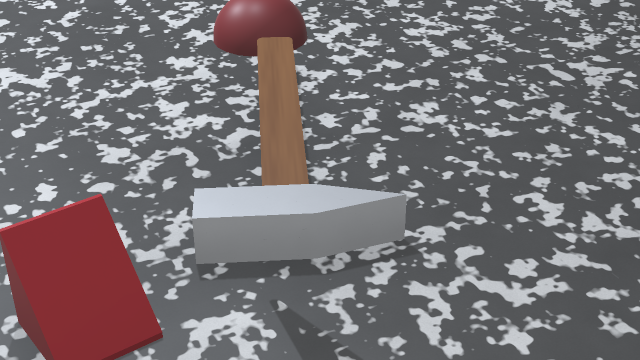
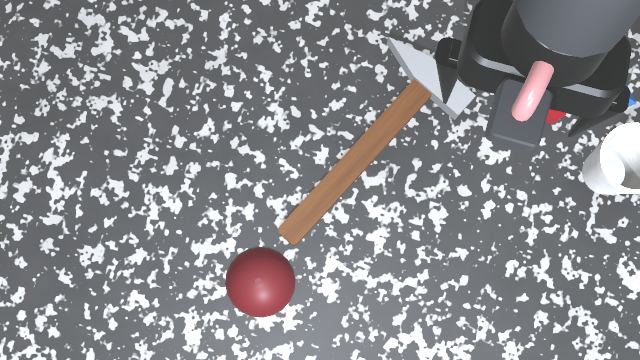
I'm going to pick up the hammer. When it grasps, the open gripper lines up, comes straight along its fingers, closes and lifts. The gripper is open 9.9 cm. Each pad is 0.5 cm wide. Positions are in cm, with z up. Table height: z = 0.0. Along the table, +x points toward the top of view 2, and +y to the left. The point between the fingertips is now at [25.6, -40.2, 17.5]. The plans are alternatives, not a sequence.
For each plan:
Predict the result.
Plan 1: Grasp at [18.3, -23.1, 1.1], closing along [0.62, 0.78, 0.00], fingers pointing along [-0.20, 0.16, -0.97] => It swings in the fingers, since they grip too far from its center of mass.
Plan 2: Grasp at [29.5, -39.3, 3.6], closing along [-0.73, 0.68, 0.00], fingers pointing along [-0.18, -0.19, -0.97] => The fingers miss it, and close on air.
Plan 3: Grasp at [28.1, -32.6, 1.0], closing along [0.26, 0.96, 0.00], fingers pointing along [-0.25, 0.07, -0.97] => It swings in the fingers, since they grip too far from its center of mass.
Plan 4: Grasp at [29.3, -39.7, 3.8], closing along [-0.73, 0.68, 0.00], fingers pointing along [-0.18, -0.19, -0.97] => The fingers miss it, and close on air.
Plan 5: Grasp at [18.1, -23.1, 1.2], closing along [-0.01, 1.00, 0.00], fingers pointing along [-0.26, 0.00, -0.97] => It swings in the fingers, since they grip too far from its center of mass.
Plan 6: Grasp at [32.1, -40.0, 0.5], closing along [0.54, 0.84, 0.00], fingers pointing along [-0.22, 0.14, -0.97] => A finger hits the wedge on the way in.
